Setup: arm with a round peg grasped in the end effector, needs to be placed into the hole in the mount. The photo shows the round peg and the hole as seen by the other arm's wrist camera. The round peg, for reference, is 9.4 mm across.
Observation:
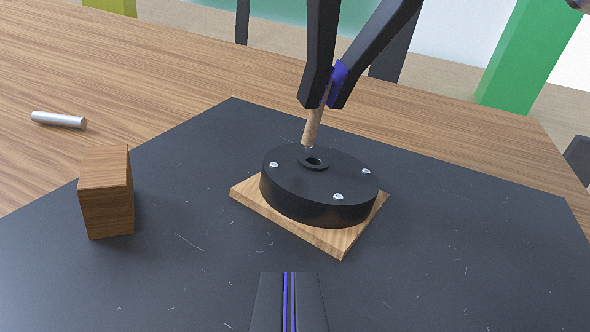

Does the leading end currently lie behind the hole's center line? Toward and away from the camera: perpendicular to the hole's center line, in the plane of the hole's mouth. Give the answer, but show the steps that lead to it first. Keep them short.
Leading end at (306, 145), hole at (313, 160)
Gap along the axis ≈ 14.1 mm
Pushed straight in, it lands at (302, 161)
Its miss has a component of 3.5 px toward the viewer
Scale that way ≈ 0.58 px/mm
Offset = 3.5 / 0.58 = 6.0 mm
=> No
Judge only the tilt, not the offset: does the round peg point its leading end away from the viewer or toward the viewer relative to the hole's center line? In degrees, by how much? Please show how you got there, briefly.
If it were straight, the round peg would be seen about 66° from end-on
It's seen about 70° from end-on
Its rear end leans 70 - 66 = 4° away from the viewer, so its leading end points toward the viewer
=> Toward, 4°
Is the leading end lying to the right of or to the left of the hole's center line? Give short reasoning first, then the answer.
Leading end at (306, 145), hole at (313, 160)
Gap along the axis ≈ 14.1 mm
Pushed straight in, it lands at (302, 161)
Its miss has a component of 10.3 px to the left
Scale that way ≈ 1.3 px/mm
Offset = 10.3 / 1.3 = 7.9 mm
=> Left
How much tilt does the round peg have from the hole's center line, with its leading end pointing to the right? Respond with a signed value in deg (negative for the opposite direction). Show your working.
Leading end at (306, 145)
20 mm back along its center line: (313, 119)
If it were straight, that would be at (312, 120)
The difference has a component of 1.6 px to the right
At about 1.4 px/mm, that's 1.6 / 1.4 = 1.1 mm
Its rear end leans asin(1.1 / 20) = 3° that way, so its leading end points to the left
=> -3
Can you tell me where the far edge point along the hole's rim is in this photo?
(314, 157)
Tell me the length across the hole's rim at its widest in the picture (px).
16 px
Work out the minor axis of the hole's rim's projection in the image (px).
7 px
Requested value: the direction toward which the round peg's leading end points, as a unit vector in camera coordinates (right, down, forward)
[-0.25, 0.87, 0.42]
